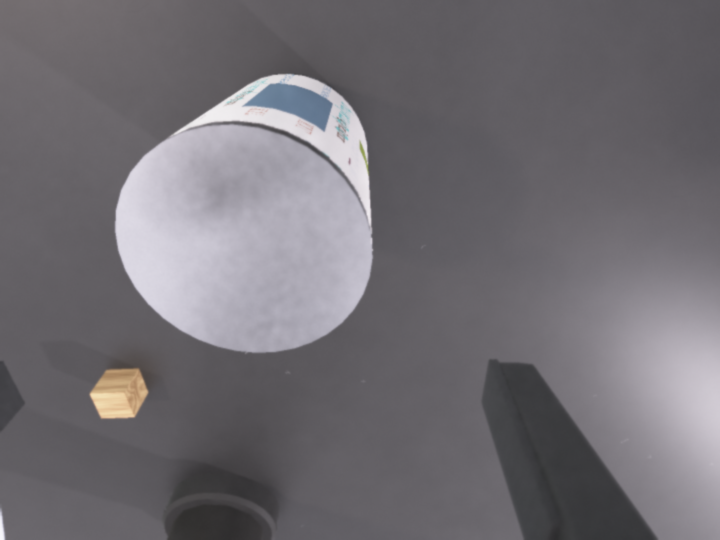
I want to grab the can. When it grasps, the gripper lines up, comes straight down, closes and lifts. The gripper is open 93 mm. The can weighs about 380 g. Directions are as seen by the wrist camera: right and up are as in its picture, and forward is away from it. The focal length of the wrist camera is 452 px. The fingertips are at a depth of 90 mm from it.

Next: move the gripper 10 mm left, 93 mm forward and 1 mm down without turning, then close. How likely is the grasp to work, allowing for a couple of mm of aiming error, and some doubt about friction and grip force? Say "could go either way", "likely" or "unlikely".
unlikely

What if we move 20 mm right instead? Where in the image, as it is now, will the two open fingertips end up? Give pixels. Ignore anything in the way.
(114, 381) and (583, 380)

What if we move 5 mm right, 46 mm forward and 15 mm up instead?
(148, 295) and (457, 293)

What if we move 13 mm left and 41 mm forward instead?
(80, 346) and (401, 345)

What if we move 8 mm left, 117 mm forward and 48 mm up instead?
(193, 213) and (396, 212)

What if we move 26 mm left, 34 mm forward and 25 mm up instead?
(13, 259) and (354, 257)

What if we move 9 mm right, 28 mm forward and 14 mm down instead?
(131, 408) and (489, 407)
